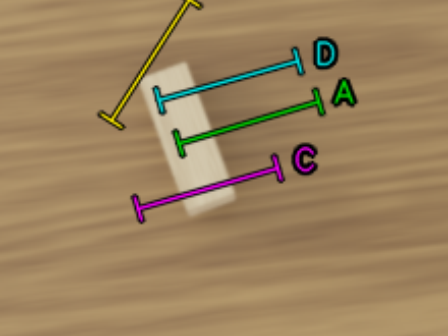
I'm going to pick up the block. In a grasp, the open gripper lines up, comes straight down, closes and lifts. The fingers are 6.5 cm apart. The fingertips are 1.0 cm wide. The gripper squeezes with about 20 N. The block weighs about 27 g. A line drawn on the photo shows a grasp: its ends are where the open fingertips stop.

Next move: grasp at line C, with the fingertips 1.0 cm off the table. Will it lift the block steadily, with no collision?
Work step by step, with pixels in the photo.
Open fingertips: (138, 208) and (277, 168)
Way in: clear.
The fingers overlap it by 2.3 cm from their tips.
Width at the pads: 2.2 cm
Once gripped, the pads press on it about 5° from head-on.
Weight: about 27 g
Center of mass: (187, 140), 2.3 cm horizontally from the middle of where it's gripped
The pads can hold that.
Answer: Yes
